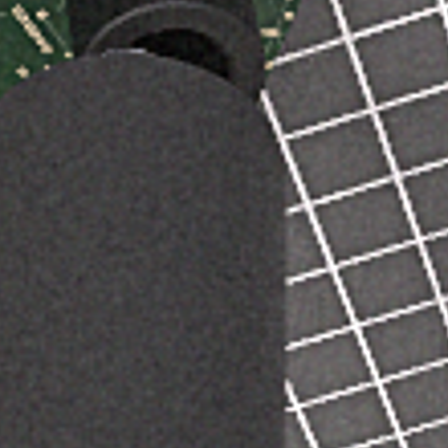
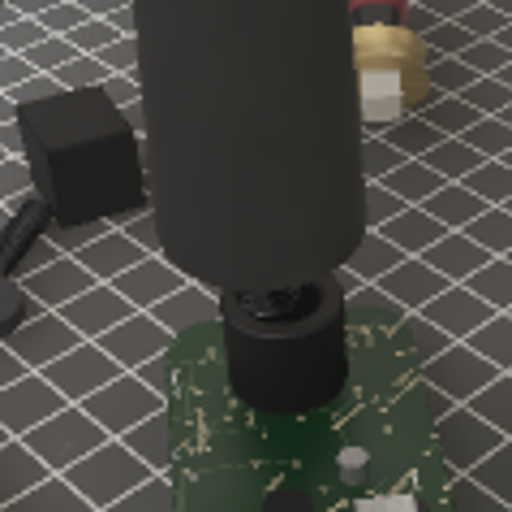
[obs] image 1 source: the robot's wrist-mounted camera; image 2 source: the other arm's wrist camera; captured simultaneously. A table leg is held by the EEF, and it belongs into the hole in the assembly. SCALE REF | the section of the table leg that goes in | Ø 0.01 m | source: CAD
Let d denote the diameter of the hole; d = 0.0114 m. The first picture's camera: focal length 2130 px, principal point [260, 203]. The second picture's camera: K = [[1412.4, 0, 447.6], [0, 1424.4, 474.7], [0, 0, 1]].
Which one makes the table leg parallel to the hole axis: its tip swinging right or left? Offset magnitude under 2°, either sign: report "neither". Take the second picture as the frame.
neither

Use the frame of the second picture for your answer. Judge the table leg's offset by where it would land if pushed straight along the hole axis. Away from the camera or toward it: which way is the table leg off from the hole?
toward
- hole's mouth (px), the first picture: [172, 80]
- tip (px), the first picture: [127, 87]
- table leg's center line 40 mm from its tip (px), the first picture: [122, 389]
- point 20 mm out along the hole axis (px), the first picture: [195, 218]
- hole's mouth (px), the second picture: [282, 296]
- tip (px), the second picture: [268, 293]
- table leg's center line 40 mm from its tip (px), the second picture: [247, 54]
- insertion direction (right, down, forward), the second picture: [-0.02, 0.70, 0.72]
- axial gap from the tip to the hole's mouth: 5.1 mm
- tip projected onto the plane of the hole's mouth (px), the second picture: [271, 321]
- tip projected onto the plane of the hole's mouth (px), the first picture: [122, 53]

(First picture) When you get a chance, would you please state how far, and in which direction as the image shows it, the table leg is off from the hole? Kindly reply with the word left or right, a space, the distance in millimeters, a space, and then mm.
left 4.3 mm

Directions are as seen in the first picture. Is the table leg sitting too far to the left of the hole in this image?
Yes
